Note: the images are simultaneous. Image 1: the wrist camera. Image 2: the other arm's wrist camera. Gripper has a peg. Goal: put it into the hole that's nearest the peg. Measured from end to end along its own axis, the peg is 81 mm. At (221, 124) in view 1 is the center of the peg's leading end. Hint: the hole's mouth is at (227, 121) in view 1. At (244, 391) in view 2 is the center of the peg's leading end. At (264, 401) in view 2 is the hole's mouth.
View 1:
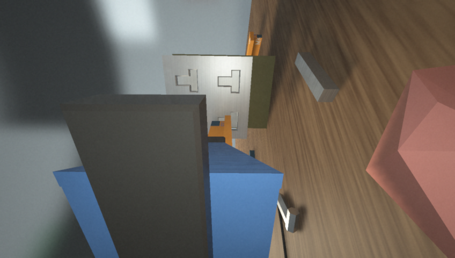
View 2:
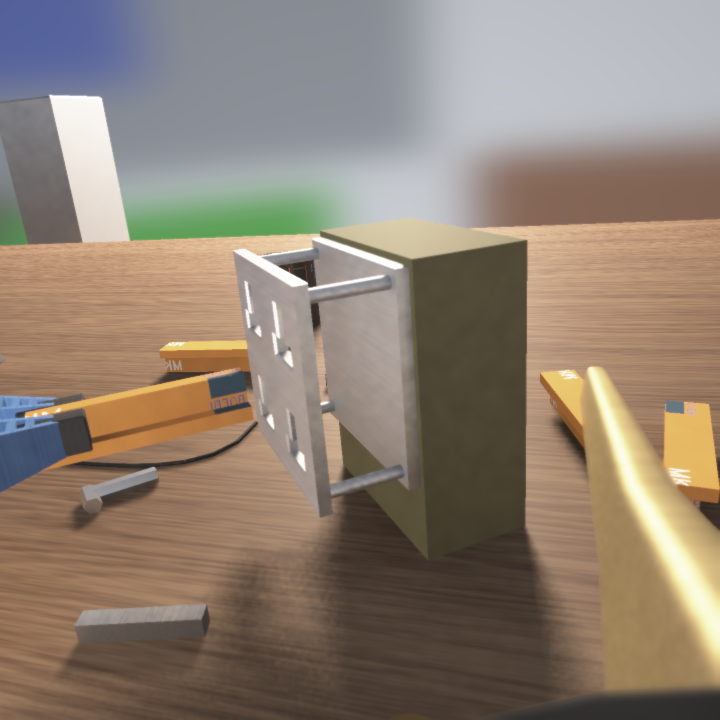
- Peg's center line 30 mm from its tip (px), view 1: (220, 136)
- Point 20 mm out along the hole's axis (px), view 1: (227, 128)
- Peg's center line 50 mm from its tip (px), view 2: (118, 419)
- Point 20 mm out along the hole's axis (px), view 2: (217, 412)
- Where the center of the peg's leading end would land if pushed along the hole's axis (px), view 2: (262, 387)
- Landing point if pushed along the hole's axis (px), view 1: (221, 121)

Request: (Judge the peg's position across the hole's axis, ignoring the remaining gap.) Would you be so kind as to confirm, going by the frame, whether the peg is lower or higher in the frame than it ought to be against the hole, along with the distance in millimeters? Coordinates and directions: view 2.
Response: Higher, 6 mm

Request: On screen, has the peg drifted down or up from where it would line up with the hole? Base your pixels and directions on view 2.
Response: Up

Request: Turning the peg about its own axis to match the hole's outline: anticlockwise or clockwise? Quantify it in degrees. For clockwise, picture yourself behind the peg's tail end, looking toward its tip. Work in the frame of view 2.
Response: Clockwise, 1°

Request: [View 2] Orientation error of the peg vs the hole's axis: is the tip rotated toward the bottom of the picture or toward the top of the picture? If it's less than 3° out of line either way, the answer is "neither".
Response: neither
